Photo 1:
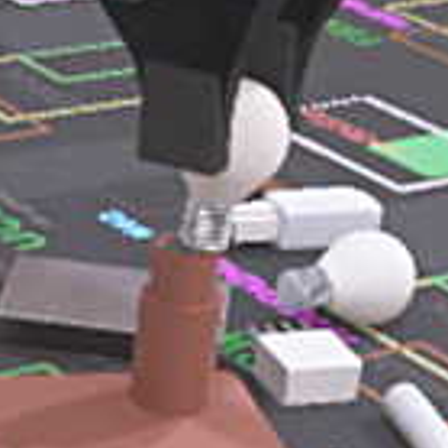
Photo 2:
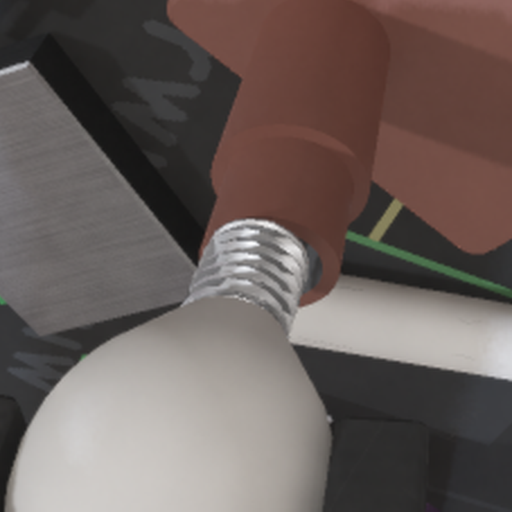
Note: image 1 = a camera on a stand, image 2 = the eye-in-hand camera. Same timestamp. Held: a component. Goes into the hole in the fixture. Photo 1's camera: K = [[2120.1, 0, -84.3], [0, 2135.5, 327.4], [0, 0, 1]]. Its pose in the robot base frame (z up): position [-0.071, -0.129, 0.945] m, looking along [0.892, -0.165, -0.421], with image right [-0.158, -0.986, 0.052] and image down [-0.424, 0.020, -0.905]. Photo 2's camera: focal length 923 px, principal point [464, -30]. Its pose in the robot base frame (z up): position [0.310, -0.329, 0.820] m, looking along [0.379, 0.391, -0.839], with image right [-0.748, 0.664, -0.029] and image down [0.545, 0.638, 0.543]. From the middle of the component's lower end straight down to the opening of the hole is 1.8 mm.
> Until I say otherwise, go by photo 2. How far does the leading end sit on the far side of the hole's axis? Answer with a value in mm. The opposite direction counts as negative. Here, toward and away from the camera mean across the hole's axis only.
-3.5
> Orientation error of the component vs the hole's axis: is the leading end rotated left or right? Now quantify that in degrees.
right, 3.4 degrees
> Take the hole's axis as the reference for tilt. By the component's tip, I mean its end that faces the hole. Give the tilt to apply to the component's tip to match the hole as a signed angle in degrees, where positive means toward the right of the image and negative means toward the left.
-3.4°
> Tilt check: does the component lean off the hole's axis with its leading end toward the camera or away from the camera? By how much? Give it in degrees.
away, 6.4 degrees
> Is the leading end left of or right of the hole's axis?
left
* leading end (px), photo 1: [203, 241]
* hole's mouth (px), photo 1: [187, 244]
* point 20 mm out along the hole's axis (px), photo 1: [196, 167]
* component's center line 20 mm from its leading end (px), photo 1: [222, 165]
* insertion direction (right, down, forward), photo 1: [-0.05, 0.91, 0.42]
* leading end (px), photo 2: [259, 255]
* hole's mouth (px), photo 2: [269, 264]
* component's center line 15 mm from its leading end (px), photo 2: [220, 363]
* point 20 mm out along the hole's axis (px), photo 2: [228, 427]
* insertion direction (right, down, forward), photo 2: [0.03, -0.54, 0.84]
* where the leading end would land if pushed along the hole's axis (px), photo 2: [262, 243]
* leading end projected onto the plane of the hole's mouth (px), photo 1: [202, 248]
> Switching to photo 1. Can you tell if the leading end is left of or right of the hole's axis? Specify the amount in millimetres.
right, 3.6 mm
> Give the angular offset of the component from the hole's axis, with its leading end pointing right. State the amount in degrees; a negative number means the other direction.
-7.1
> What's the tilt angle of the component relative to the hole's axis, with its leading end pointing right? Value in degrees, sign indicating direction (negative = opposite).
-7.1
